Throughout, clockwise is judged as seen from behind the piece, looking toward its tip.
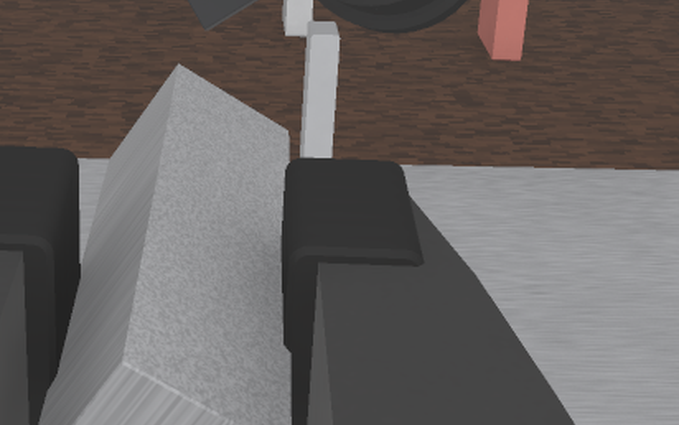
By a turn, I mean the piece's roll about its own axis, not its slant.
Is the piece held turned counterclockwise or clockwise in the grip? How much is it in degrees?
clockwise, 32 degrees
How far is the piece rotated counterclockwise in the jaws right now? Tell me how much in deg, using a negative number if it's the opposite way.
-32
